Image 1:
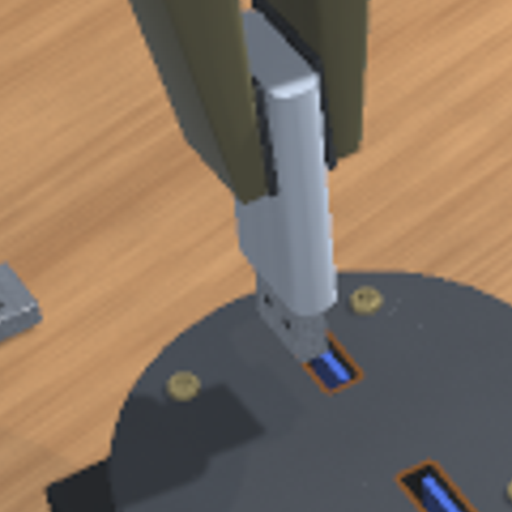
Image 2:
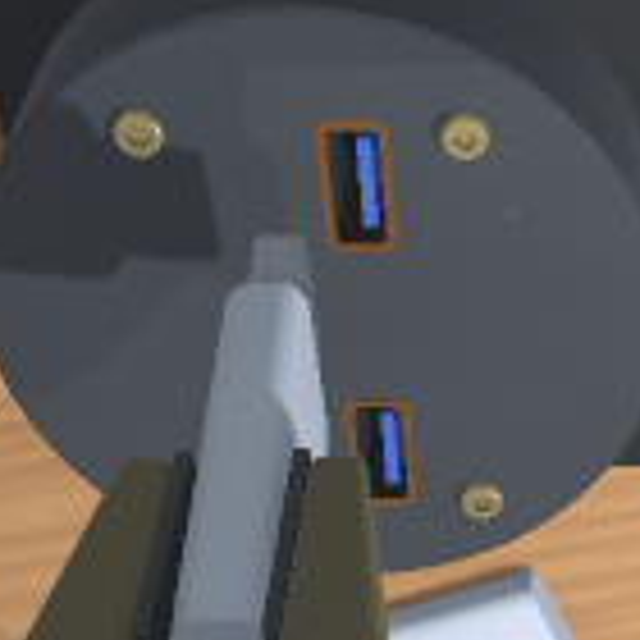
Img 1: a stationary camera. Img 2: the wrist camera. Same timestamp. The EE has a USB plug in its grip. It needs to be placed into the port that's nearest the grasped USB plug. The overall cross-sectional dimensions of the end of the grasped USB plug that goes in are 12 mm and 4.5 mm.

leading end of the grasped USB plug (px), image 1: x=293, y=333
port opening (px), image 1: x=323, y=357
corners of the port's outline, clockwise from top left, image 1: x=287, y=338, x=317, y=324, x=359, y=376, x=329, y=391
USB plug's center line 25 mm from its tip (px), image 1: x=281, y=207
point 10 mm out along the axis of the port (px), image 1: x=316, y=310
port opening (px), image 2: x=357, y=187
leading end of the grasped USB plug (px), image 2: x=288, y=288
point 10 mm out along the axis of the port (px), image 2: x=347, y=244
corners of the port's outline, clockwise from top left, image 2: x=324, y=128, x=378, y=129, x=388, y=243, x=336, y=243
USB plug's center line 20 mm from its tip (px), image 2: x=271, y=423
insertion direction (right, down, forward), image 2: [-0.03, -0.67, 0.74]
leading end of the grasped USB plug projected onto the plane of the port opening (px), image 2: x=302, y=221
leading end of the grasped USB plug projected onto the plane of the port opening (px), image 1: x=302, y=389
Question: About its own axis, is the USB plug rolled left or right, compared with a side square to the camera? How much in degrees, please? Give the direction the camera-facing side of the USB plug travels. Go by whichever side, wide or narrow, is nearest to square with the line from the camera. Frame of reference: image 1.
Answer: 26° right
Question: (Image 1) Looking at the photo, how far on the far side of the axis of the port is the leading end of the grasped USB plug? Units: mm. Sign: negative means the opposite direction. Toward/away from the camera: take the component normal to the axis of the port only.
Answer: -5.7
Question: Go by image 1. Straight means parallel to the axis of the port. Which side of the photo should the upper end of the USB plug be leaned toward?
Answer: The left.
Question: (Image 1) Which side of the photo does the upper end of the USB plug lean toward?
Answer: The right.
